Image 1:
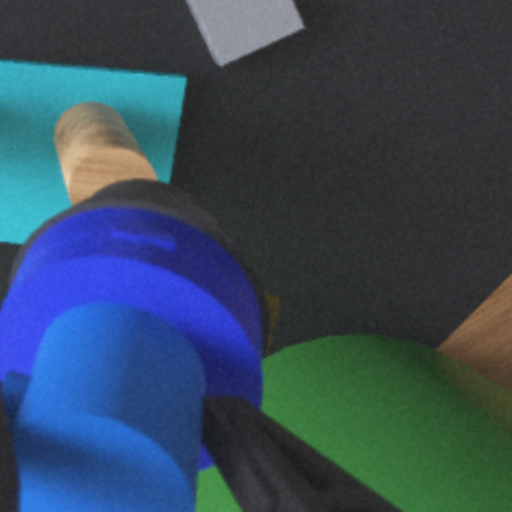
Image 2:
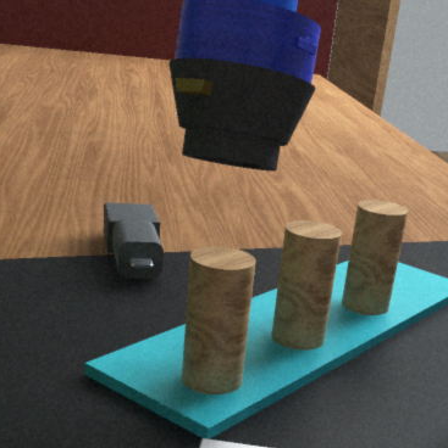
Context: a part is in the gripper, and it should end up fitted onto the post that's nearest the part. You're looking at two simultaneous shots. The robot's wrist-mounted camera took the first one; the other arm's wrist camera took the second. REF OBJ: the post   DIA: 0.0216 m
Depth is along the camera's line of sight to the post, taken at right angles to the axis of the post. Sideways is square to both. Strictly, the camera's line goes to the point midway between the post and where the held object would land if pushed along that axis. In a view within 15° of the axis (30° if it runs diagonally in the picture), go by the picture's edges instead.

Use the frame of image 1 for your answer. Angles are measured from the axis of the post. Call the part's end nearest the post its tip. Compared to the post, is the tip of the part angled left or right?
Right.

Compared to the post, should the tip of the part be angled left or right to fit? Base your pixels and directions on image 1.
Left.

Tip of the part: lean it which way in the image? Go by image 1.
Left

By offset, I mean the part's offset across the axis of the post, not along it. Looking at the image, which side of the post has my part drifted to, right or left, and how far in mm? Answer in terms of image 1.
Right, 1.8 mm
